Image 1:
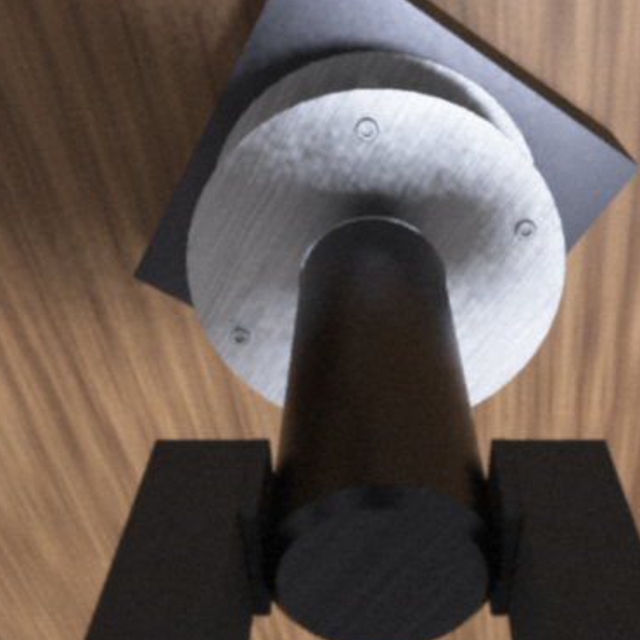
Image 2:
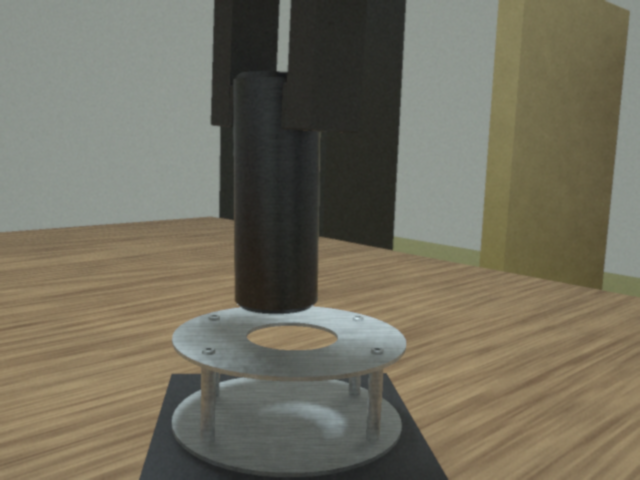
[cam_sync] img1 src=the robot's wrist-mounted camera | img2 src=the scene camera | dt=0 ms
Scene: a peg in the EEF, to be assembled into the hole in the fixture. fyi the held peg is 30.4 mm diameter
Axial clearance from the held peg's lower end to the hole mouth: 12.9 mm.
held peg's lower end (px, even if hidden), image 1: (372, 282)
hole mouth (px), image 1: (372, 286)
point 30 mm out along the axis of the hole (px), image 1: (373, 358)
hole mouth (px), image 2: (292, 335)
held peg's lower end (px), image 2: (276, 304)
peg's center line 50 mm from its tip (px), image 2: (277, 167)
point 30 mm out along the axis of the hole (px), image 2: (294, 256)
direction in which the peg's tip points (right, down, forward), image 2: [-0.01, 0.99, 0.15]
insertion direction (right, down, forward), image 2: [-0.04, 0.99, 0.15]
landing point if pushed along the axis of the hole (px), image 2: (275, 338)
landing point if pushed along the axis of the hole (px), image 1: (372, 255)
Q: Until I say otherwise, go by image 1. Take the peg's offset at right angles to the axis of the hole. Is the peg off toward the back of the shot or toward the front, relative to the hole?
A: Toward the front
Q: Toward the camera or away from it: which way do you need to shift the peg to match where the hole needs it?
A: Away
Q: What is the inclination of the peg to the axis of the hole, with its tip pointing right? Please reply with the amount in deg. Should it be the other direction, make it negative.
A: -1
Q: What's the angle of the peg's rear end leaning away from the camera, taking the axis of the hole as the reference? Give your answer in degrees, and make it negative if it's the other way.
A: -1
